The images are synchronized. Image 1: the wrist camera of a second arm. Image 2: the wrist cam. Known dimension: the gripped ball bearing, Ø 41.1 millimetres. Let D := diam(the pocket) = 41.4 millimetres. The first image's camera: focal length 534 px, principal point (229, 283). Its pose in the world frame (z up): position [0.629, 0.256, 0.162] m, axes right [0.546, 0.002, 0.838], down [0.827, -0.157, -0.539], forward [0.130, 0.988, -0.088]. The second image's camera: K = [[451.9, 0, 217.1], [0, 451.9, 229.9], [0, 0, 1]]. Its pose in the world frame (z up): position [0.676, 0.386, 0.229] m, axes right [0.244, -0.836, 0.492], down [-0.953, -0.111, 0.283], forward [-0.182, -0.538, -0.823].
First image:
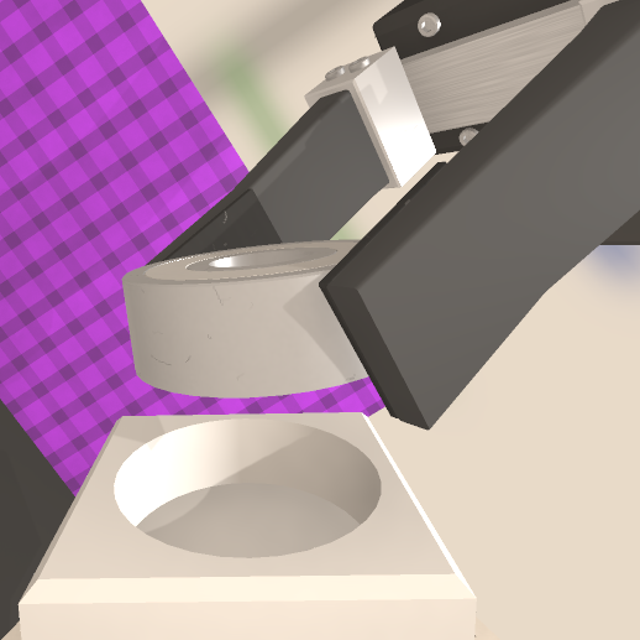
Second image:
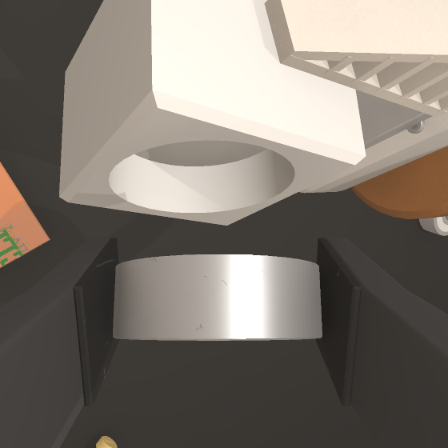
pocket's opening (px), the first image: (246, 471)
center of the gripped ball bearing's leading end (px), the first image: (270, 346)
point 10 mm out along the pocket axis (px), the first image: (245, 411)
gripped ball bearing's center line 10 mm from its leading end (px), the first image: (263, 282)
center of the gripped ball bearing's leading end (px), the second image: (217, 269)
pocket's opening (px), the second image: (202, 183)
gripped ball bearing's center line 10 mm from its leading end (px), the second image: (217, 318)
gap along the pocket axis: 20.5 mm
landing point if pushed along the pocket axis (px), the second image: (212, 177)
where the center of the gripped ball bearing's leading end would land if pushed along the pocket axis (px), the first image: (271, 471)
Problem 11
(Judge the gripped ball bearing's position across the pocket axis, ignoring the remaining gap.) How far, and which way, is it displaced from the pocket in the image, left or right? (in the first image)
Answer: 4.0 mm right
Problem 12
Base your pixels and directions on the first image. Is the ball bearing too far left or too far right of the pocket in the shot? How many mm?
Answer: Right, 4.0 mm
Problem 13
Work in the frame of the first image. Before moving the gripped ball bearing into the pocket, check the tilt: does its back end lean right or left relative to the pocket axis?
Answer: left
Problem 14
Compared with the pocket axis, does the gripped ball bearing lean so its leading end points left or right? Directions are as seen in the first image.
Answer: right
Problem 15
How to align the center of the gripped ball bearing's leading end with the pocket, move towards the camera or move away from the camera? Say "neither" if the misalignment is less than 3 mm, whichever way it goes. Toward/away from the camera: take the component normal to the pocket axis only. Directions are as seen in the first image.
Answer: neither
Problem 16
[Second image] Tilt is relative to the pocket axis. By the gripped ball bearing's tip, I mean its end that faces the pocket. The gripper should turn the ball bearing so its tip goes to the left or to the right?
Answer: So the tip goes to the left.
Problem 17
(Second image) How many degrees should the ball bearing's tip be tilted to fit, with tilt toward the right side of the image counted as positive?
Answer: -3°
